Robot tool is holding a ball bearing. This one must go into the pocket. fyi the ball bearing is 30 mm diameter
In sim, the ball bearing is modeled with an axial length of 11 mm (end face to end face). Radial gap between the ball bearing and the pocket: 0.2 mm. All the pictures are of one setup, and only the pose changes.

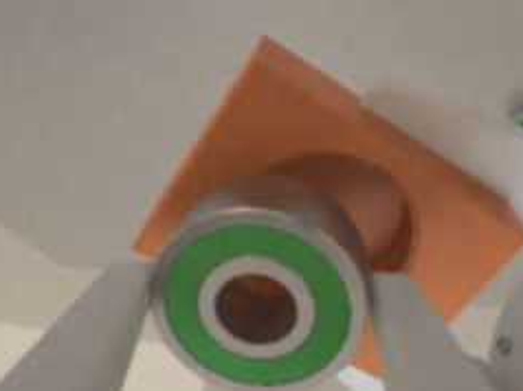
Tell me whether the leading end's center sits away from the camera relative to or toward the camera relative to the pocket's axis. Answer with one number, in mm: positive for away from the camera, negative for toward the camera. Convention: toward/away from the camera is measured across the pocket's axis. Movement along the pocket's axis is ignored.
0
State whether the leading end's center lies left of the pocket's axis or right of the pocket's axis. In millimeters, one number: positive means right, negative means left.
-8
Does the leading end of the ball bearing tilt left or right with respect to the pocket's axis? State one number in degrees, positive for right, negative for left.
+6
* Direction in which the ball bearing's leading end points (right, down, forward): [0.10, -0.32, 0.94]

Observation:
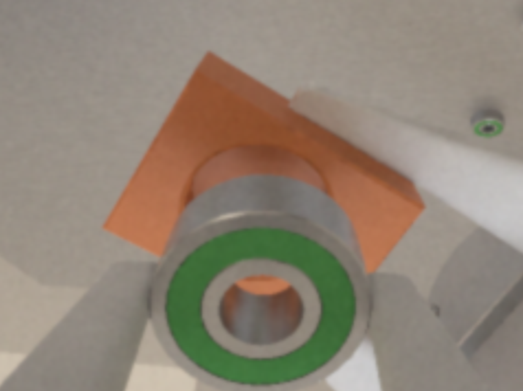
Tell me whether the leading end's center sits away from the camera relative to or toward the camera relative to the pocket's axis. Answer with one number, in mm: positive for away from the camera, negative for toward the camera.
-7
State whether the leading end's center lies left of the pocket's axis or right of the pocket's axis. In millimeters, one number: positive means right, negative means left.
+2
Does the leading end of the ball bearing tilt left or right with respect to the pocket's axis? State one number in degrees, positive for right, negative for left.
0
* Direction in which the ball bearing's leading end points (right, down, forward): [-0.04, -0.34, 0.94]

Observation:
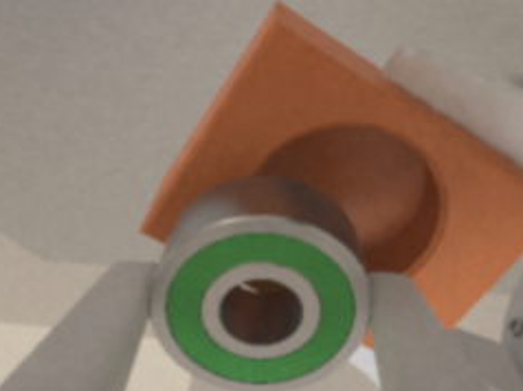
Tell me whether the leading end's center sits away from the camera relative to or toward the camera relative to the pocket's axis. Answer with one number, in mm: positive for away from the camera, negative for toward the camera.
+5
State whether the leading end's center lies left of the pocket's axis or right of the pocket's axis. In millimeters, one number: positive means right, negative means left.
-13
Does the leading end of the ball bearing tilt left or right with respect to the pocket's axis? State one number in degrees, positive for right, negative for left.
0
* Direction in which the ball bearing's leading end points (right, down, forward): [-0.03, -0.38, 0.92]
